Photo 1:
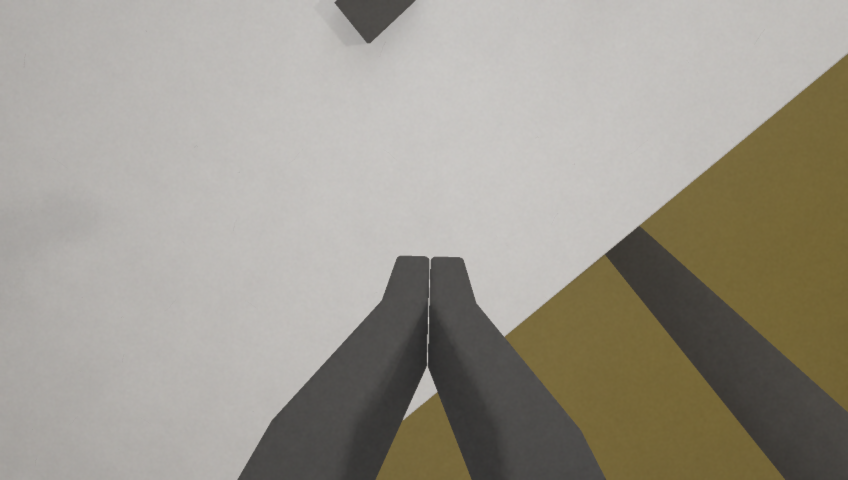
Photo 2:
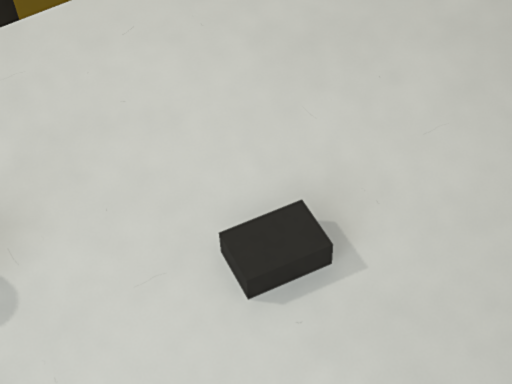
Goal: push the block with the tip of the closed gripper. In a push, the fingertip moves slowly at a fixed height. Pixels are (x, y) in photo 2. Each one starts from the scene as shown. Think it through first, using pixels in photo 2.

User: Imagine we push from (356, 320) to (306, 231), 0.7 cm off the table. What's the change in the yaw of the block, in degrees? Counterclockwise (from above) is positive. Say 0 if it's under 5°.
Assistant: Center of mass: (275, 248)
Looking along the push, its line passes 1.5 cm right of the center of mass.
Pushing on the right turns it counterclockwise.
Answer: 54

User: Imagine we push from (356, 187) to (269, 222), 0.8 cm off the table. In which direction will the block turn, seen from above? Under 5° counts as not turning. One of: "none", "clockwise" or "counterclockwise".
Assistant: Center of mass: (275, 248)
Looking along the push, its line passes 1.2 cm right of the center of mass.
Pushing on the right turns it counterclockwise.
Answer: counterclockwise

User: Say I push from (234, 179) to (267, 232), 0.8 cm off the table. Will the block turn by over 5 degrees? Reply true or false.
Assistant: Center of mass: (275, 248)
The line of the push goes through the center of mass.
That leaves almost no lever to turn it.
Answer: false

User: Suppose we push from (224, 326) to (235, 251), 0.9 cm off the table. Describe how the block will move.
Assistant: Center of mass: (275, 248)
Looking along the push, its line passes 1.6 cm left of the center of mass.
Pushing on the left turns it clockwise.
Answer: It slides, and turns clockwise by about 35° (seen from above).

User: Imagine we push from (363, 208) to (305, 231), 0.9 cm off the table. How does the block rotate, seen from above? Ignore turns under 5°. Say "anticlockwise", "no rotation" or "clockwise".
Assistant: Center of mass: (275, 248)
The line of the push goes through the center of mass.
That leaves almost no lever to turn it.
Answer: no rotation

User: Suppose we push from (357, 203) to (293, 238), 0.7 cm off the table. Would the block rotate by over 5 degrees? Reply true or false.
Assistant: Center of mass: (275, 248)
The line of the push goes through the center of mass.
That leaves almost no lever to turn it.
Answer: false
